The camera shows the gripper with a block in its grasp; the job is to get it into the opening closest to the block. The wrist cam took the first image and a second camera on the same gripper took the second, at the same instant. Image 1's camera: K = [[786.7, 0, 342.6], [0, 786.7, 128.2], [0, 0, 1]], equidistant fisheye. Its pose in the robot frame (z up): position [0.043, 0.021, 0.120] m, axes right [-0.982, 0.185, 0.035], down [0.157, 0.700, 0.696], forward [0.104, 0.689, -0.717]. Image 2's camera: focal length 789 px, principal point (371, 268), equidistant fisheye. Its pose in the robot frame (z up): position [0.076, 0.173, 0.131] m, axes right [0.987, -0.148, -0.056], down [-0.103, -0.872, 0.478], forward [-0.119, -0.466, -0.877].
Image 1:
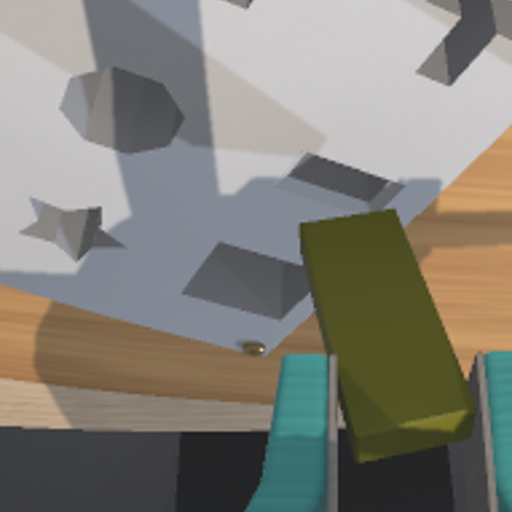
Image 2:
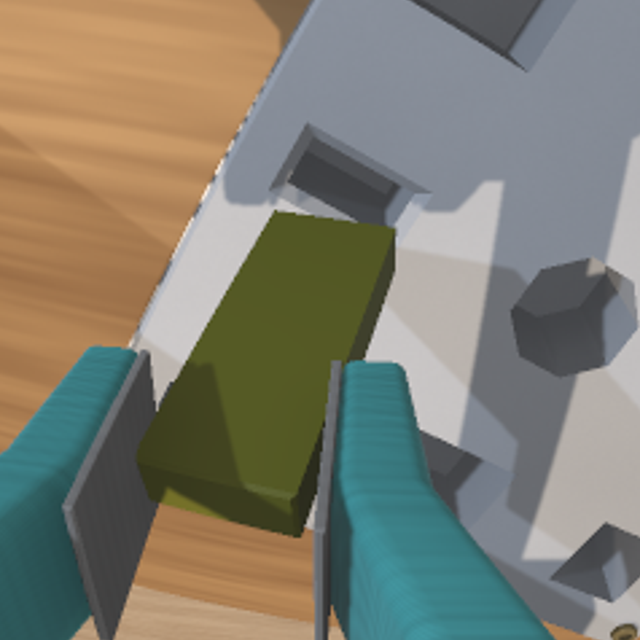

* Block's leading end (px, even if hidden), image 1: (346, 230)
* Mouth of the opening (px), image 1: (339, 186)
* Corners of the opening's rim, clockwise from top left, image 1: (306, 159), (391, 188), (369, 210), (286, 184)
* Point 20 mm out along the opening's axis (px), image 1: (338, 279)
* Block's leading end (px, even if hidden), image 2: (335, 239)
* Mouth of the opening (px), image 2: (350, 192)
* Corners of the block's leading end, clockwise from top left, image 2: (279, 211), (393, 228), (392, 267), (282, 250)
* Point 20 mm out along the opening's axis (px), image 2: (344, 243)
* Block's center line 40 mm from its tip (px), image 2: (229, 469)
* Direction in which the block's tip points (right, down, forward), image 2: [0.24, -0.60, 0.76]
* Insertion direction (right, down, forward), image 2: [0.01, -0.41, 0.91]
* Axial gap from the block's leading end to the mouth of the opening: 11.8 mm
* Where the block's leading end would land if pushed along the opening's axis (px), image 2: (339, 209)
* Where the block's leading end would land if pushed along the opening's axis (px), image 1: (347, 176)
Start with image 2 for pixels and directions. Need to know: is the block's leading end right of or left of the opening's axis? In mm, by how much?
Left, 1.2 mm
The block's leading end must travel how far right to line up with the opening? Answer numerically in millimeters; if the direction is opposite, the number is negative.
1.2
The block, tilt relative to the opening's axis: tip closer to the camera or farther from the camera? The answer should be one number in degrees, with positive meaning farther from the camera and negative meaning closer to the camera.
-15.7
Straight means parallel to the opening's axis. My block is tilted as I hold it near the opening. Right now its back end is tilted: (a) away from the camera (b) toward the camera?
a
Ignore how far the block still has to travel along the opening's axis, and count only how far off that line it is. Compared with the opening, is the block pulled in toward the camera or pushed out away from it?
Pushed out
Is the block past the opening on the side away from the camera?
Yes
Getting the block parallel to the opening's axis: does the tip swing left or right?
Left
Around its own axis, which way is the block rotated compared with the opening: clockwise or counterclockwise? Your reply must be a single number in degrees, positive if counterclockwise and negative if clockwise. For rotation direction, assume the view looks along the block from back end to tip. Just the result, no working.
28.2
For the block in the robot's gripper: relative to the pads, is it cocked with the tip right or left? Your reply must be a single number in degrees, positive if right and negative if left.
12.1
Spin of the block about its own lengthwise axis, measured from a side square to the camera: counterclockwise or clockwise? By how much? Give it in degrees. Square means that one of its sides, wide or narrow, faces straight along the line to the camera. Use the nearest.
Counterclockwise, 21.0°
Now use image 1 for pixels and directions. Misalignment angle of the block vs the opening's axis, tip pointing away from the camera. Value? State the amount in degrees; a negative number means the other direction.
14.7
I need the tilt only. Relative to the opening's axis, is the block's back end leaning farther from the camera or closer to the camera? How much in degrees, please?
Closer, 14.7°
